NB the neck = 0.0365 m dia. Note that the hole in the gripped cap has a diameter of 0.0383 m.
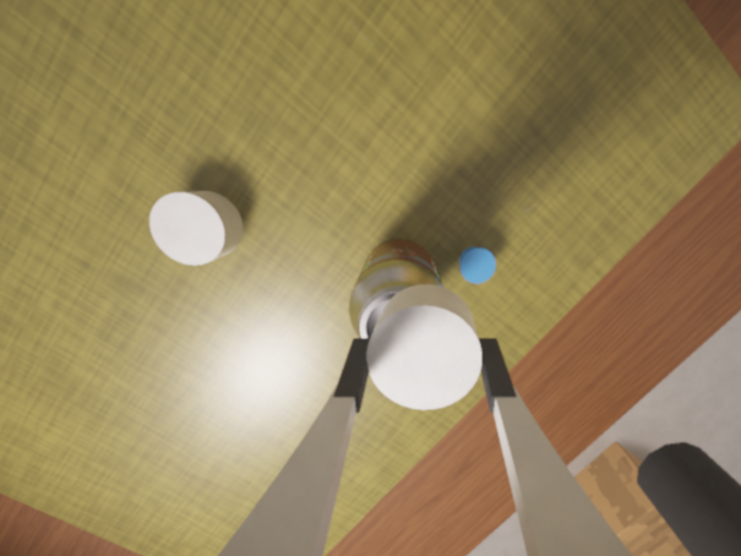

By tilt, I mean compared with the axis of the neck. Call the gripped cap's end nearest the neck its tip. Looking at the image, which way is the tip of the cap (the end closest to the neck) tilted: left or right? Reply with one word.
right
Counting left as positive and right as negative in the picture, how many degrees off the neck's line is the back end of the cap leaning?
5°
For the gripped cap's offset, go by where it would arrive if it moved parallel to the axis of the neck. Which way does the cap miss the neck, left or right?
right
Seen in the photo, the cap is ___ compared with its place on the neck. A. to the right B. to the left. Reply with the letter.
A
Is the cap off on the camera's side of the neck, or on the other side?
the camera's side
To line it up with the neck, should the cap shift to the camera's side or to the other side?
the other side
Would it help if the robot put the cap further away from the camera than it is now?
Yes
